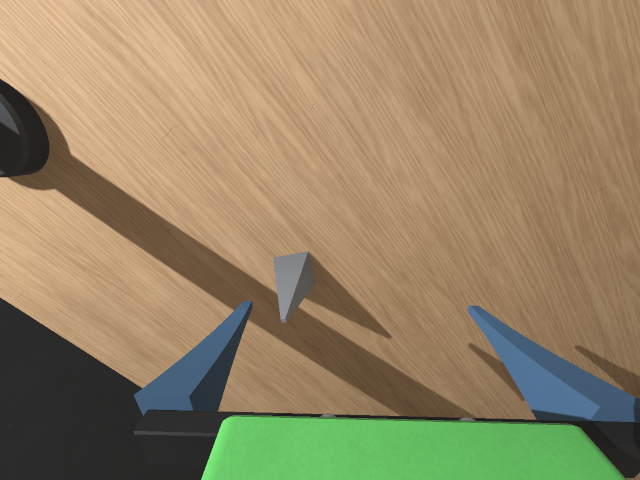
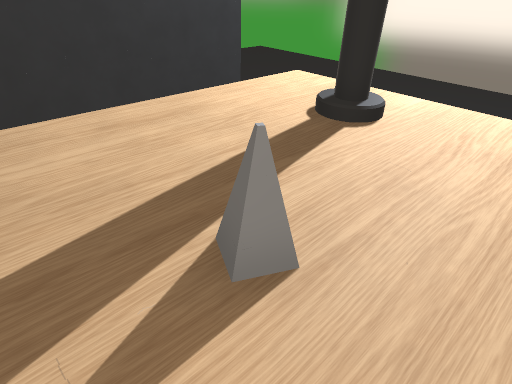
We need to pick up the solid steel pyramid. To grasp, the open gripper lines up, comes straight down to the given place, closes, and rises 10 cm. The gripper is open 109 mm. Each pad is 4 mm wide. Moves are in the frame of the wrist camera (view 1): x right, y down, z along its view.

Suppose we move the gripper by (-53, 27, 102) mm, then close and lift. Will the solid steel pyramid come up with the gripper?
Yes.

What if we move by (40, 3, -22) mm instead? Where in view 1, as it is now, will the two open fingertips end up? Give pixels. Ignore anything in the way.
(334, 326) and (602, 332)

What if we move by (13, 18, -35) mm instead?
(261, 380) and (568, 388)

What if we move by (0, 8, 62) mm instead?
(275, 292) and (417, 294)

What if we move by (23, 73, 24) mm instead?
(301, 412) and (481, 417)

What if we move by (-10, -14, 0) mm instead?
(233, 276) and (449, 280)

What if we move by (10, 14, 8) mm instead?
(274, 326) and (476, 330)

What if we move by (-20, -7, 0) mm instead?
(212, 289) and (428, 293)
